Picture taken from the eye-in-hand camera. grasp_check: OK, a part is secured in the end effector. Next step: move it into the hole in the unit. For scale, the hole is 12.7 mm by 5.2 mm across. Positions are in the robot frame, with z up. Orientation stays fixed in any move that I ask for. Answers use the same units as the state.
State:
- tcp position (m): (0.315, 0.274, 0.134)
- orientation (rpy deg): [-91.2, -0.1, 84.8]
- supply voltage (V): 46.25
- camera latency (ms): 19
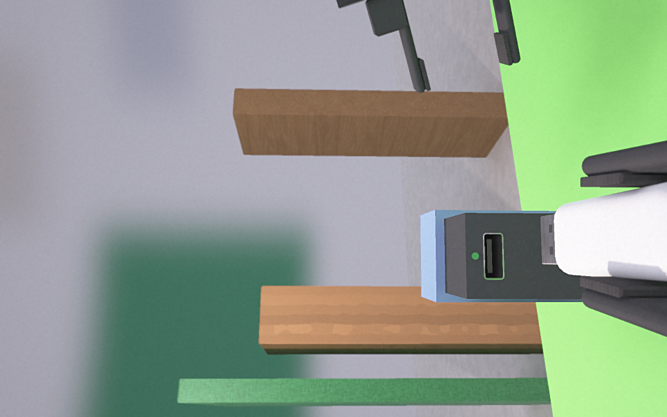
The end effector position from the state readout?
(0.315, 0.274, 0.134)
